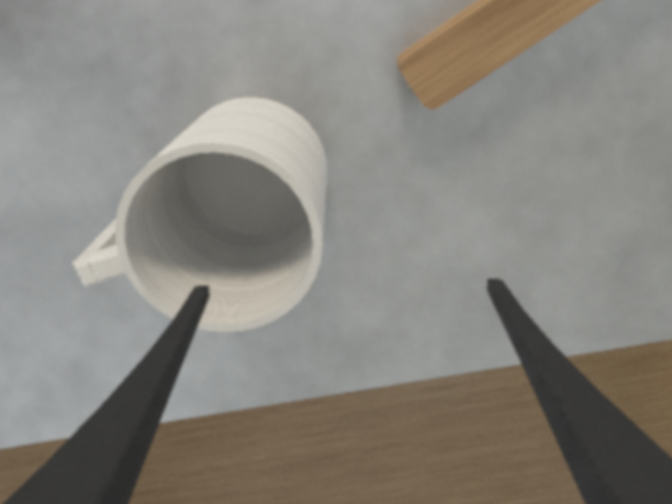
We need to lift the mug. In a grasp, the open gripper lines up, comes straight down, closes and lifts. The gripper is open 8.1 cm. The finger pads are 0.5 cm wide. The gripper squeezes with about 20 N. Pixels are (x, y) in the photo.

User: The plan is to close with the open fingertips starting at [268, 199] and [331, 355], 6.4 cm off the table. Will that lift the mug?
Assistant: Yes
